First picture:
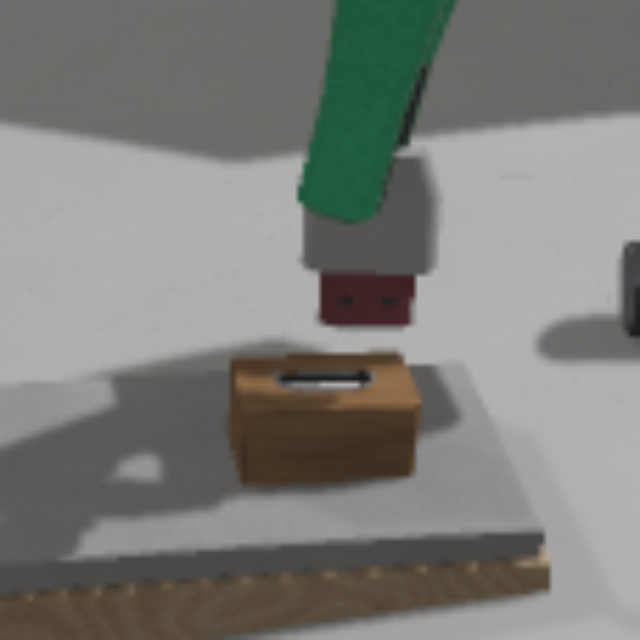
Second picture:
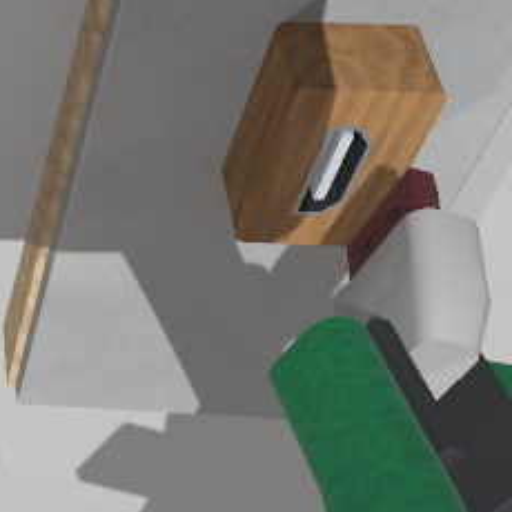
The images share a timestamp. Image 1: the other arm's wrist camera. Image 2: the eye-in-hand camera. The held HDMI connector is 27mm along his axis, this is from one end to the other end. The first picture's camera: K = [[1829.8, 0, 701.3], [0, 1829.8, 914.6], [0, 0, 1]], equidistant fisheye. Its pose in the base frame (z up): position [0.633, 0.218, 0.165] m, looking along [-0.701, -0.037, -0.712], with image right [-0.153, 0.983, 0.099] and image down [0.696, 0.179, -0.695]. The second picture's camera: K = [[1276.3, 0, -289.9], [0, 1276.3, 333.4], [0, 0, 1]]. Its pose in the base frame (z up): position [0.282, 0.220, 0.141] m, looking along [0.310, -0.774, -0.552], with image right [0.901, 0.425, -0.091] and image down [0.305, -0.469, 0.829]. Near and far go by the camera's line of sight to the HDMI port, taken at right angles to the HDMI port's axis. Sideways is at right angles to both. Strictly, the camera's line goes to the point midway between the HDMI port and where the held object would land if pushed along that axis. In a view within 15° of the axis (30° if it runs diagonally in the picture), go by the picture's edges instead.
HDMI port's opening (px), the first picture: x=324, y=380
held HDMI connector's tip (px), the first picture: x=365, y=323
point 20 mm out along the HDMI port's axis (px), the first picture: x=334, y=262
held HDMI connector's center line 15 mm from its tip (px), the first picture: x=371, y=227
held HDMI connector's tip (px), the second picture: x=395, y=210
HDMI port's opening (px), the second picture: x=334, y=172
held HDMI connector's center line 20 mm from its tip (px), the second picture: x=410, y=338
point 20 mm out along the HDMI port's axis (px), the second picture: x=369, y=290
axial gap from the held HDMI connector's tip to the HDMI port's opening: 11.3 mm
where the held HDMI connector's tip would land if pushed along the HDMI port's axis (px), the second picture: x=373, y=146
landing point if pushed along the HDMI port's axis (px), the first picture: x=359, y=389
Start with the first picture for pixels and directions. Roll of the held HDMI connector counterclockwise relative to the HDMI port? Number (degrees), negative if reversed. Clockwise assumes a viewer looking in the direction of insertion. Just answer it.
-9
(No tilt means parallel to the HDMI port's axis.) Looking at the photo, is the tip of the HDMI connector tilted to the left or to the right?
To the right.
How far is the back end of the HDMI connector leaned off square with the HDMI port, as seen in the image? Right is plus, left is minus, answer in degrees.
-2°
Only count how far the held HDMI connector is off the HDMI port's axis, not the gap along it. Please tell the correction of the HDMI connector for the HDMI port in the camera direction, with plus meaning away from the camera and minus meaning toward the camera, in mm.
+2.1 mm
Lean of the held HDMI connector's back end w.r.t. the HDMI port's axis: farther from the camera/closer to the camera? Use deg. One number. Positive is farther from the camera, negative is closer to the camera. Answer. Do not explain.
8
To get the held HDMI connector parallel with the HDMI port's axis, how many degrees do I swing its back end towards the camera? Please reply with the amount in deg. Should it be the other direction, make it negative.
8
